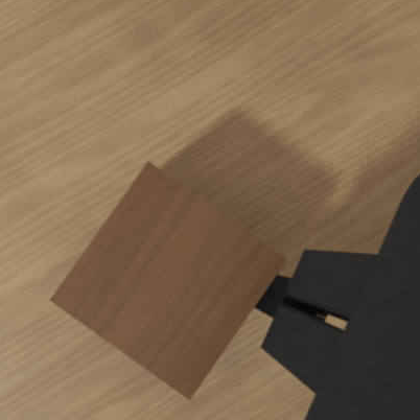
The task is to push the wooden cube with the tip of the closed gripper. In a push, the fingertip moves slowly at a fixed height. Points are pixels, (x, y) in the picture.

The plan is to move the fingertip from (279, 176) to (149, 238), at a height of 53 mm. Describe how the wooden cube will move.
It slides, and turns counterclockwise by about 20° (seen from above).
